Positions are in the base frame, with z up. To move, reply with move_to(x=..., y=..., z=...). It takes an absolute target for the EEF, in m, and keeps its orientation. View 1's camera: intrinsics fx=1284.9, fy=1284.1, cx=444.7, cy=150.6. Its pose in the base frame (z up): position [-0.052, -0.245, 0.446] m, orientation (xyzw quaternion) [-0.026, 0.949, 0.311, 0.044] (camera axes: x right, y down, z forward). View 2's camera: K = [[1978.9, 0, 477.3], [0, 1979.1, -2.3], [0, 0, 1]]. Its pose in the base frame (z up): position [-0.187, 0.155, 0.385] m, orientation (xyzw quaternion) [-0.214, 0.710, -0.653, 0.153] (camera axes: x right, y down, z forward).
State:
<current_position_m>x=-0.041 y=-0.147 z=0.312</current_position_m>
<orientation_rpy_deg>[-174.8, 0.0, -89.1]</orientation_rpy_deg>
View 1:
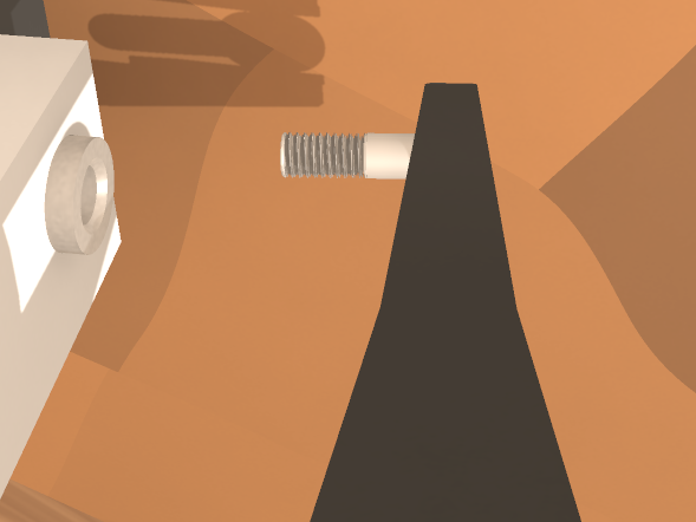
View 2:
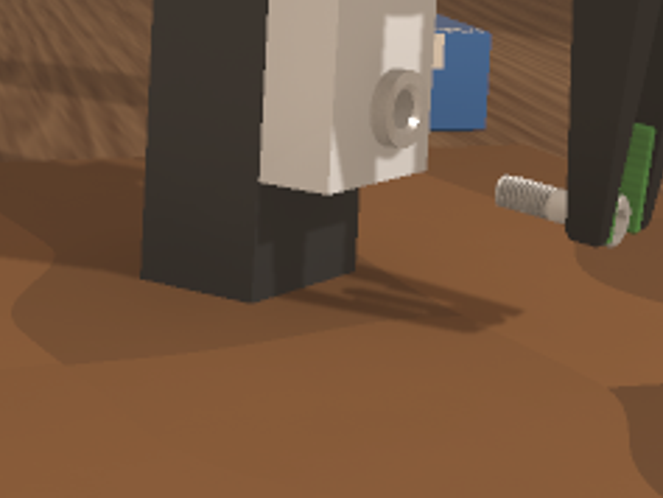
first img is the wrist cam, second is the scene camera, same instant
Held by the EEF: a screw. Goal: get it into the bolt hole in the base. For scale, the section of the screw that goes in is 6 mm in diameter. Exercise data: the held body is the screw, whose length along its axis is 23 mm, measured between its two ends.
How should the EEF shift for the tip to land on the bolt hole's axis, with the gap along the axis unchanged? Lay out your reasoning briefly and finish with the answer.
Now at x=-0.041 y=-0.147 z=0.312
Move by x=0.000 y=0.000 z=0.012
x: -0.041 + 0.000 = -0.041
y: -0.147 + 0.000 = -0.147
z: 0.312 + 0.012 = 0.324
Final answer: move_to(x=-0.041, y=-0.147, z=0.324)
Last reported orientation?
[-174.8, 0.0, -89.1]
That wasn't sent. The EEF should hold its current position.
move_to(x=-0.041, y=-0.147, z=0.312)
